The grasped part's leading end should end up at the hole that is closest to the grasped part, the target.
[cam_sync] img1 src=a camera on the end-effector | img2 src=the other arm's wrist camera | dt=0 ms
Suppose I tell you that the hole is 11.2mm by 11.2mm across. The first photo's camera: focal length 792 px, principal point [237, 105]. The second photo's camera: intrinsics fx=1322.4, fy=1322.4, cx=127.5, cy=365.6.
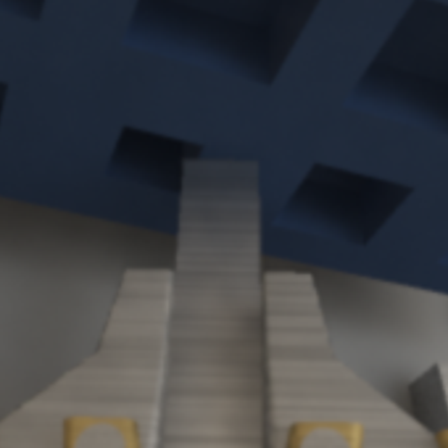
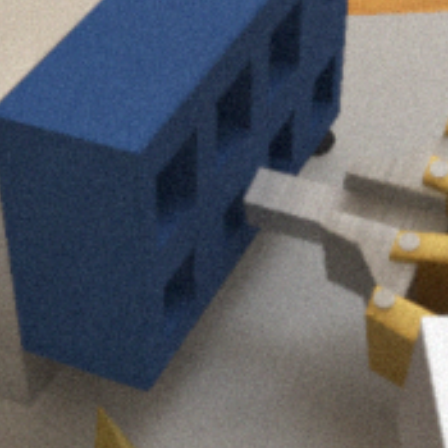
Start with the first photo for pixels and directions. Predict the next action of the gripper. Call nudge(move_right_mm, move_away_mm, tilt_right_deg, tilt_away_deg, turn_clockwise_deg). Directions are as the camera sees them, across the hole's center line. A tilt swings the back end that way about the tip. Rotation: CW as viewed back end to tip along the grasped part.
nudge(-9.6, -2.6, 0, 0, 19)
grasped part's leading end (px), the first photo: [220, 182]
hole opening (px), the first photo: [152, 160]
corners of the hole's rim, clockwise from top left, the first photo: [123, 125], [204, 145], [179, 193], [103, 175]
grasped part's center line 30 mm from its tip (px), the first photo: [214, 390]
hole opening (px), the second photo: [233, 219]
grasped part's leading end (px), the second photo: [254, 196]
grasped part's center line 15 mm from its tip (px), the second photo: [312, 212]
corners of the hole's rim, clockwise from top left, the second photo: [243, 186], [242, 224], [223, 251], [223, 214]
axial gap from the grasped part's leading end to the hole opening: 1 mm
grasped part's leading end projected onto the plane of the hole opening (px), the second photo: [250, 195]
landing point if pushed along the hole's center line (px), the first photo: [220, 177]
